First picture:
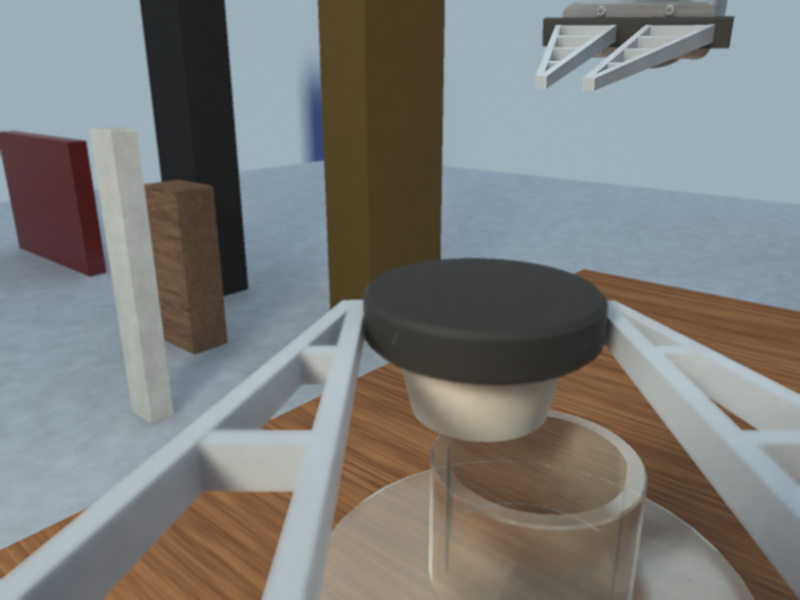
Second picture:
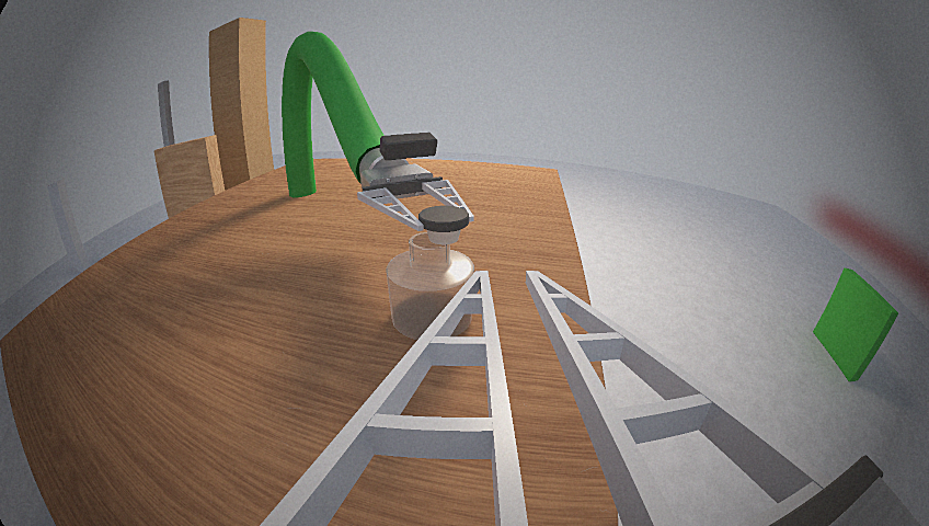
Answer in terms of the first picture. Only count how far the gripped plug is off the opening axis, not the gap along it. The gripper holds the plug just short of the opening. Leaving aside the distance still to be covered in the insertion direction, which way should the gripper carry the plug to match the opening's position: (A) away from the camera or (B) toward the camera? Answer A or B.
B
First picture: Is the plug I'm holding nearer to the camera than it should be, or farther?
It's farther than it should be.
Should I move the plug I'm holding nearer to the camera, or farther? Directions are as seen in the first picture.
I should move it nearer.
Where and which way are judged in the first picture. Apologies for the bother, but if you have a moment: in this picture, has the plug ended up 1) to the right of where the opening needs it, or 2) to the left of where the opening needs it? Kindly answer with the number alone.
2
